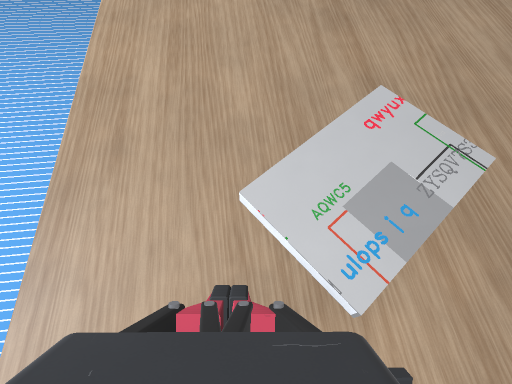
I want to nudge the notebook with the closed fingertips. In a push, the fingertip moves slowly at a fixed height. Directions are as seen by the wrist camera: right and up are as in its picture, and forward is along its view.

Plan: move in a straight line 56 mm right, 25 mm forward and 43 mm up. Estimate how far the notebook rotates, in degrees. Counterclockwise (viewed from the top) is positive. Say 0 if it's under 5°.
0
